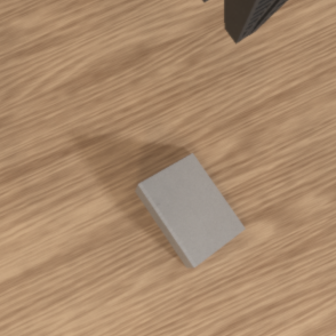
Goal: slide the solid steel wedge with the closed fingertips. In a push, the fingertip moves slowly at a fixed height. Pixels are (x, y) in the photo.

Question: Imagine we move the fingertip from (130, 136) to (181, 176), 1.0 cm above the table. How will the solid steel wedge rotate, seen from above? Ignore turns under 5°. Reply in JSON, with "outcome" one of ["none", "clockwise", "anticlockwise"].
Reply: {"outcome": "clockwise"}
